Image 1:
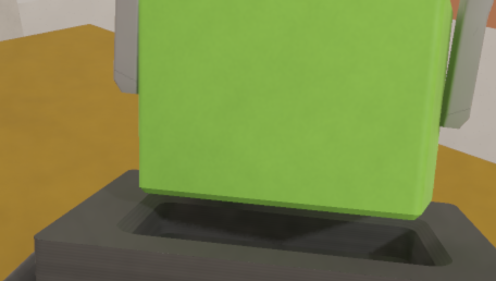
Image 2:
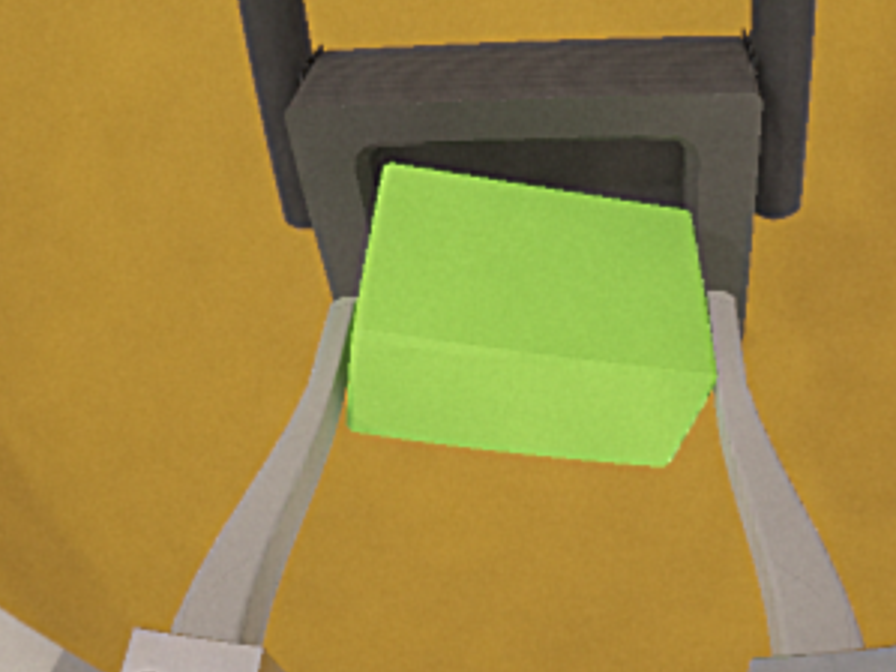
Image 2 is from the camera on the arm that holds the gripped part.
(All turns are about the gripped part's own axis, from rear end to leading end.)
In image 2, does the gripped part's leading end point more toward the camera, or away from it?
away
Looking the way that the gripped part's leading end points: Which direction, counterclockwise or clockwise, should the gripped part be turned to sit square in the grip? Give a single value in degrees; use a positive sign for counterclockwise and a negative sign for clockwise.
16
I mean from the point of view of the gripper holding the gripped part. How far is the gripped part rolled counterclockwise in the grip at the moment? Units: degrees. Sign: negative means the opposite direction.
-16
